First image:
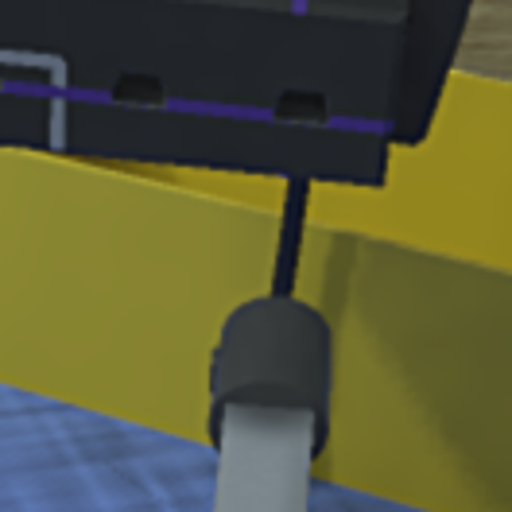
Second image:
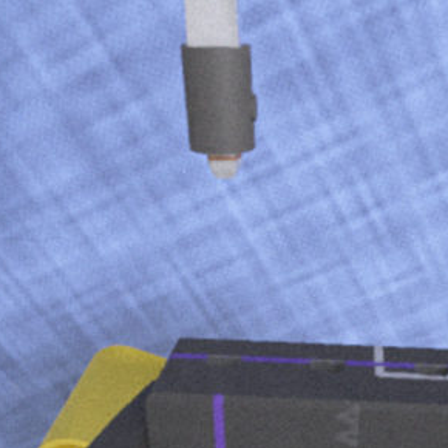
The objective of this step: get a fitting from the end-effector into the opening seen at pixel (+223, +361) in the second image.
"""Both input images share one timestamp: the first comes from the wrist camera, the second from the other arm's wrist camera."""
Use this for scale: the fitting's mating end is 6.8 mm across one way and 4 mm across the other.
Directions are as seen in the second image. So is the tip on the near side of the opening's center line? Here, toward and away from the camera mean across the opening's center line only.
No
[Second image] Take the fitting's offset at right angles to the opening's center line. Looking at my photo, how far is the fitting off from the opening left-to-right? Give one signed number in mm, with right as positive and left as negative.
+1.8 mm
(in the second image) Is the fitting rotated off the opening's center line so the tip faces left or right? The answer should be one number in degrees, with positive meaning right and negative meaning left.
1
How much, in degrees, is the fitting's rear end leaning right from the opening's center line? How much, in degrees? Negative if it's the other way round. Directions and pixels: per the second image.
-1
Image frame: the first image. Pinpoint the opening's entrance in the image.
[302, 107]
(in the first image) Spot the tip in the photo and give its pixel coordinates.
[278, 315]
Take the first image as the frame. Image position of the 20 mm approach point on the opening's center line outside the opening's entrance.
[292, 174]
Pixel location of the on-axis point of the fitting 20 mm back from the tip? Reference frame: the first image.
[270, 406]
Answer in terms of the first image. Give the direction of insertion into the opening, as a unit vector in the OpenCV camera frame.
[0.07, -0.54, 0.84]
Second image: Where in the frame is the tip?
[224, 177]
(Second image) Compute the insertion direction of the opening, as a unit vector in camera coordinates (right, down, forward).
[-0.03, 0.91, 0.42]
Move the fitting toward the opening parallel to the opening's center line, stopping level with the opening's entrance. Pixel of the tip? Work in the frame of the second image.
[231, 337]
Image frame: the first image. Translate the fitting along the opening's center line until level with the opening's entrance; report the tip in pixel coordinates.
[296, 180]
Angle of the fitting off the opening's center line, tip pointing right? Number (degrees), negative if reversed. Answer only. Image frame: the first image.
-1
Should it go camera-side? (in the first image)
Yes.
